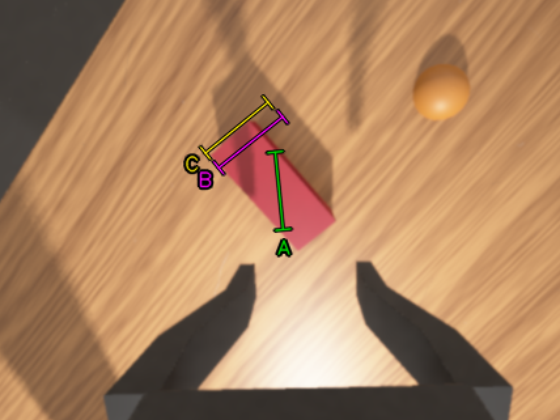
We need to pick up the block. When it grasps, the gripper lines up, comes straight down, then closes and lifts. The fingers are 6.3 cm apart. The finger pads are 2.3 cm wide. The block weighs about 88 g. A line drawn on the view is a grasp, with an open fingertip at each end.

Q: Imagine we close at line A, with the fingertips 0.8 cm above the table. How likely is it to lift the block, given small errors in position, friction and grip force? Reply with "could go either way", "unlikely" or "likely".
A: unlikely
